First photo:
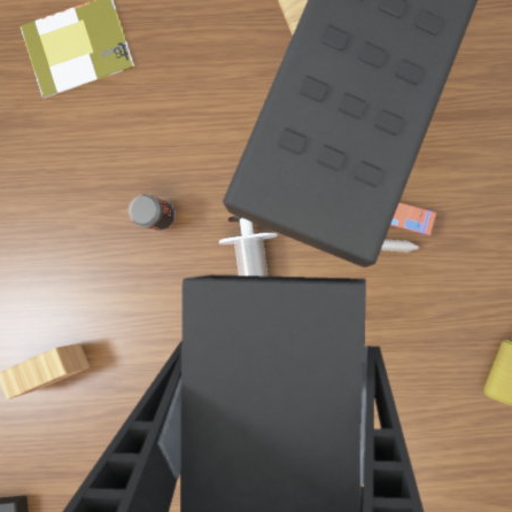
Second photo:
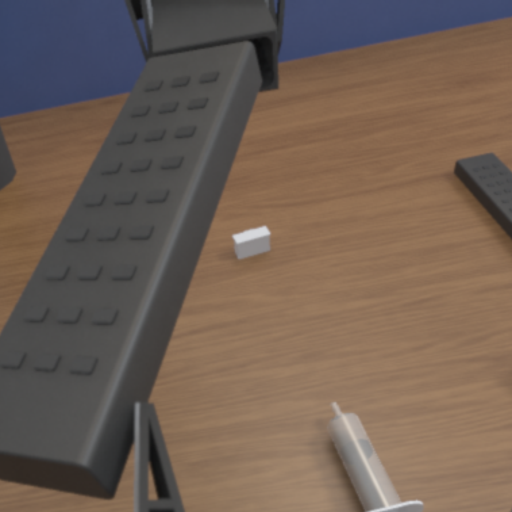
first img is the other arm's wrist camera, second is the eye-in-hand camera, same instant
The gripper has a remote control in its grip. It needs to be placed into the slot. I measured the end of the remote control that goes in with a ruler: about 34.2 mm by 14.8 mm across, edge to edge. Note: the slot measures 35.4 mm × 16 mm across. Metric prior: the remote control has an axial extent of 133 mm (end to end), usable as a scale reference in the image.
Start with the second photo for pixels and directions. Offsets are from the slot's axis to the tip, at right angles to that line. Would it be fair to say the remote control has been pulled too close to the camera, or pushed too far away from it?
pulled
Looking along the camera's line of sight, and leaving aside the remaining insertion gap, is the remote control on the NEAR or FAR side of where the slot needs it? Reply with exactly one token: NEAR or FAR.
NEAR
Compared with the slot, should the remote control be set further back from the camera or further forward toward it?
Further back
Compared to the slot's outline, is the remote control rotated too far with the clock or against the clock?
against
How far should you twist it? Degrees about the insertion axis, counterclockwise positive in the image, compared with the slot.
-9
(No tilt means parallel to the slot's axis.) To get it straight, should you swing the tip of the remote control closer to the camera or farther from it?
farther
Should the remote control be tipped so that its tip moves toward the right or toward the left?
Its tip should move toward the left.
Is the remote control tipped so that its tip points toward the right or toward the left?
Its tip points toward the right.
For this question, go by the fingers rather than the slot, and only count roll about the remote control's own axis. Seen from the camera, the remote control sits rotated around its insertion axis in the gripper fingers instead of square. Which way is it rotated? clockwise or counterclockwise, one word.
counterclockwise
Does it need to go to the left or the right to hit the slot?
right
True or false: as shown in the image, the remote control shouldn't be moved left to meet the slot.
True
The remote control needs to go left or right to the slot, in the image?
Right
